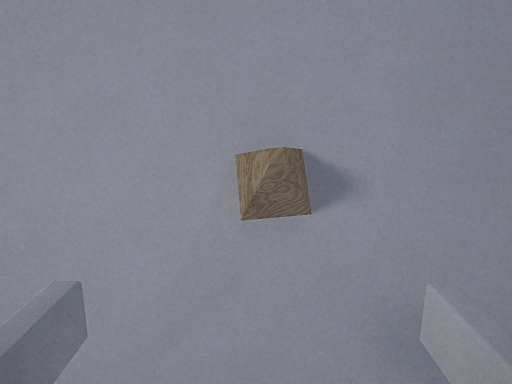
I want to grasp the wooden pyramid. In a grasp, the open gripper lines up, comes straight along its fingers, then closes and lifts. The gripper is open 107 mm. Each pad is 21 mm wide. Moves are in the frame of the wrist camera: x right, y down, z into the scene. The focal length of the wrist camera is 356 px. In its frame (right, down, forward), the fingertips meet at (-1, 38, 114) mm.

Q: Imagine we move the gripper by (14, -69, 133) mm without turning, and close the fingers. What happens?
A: It's held firmly, and lifts cleanly.

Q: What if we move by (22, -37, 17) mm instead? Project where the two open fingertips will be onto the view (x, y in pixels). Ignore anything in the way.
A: (169, 193) and (460, 195)

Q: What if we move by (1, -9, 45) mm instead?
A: (137, 254) and (377, 256)

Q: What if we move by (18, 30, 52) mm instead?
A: (178, 336) and (408, 338)
